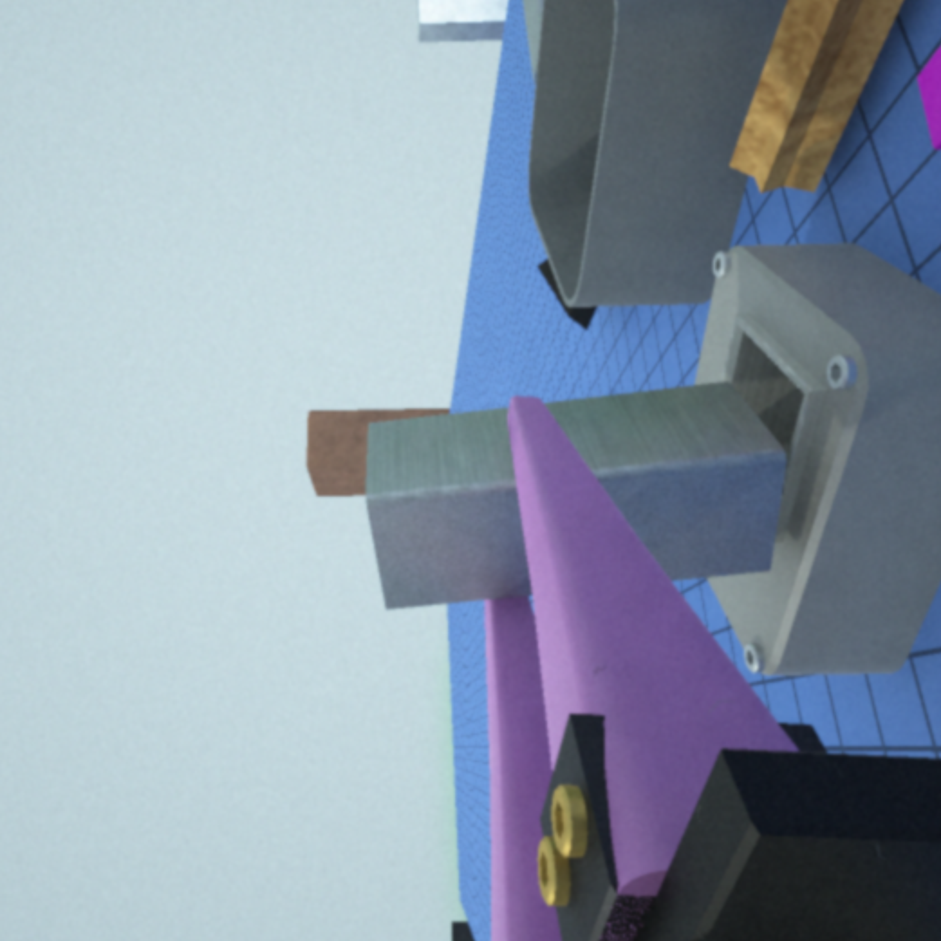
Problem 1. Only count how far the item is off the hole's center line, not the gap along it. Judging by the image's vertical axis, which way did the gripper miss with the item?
Down
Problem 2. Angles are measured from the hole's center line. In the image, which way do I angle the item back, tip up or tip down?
Tip down
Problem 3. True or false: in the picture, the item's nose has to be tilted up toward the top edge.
False
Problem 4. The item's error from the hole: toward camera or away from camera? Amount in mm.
Toward camera, 6.1 mm.
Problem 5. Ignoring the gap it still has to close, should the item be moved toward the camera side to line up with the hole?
No
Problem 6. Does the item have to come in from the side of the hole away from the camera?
No
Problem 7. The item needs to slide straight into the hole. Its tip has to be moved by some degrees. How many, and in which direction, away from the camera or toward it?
3.6 degrees, away from the camera.
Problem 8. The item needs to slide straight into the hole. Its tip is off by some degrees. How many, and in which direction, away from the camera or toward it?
3.6 degrees, toward the camera.
